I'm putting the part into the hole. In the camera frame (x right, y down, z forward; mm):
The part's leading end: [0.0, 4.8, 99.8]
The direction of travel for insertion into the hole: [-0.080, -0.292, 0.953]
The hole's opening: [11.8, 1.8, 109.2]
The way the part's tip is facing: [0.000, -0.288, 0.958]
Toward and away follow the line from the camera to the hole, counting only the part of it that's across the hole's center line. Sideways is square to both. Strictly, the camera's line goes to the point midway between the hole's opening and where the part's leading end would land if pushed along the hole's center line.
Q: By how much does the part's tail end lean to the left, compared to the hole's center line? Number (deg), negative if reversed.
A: 4
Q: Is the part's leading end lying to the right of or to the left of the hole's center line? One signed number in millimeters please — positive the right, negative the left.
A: -11.7
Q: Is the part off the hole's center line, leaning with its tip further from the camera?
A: yes
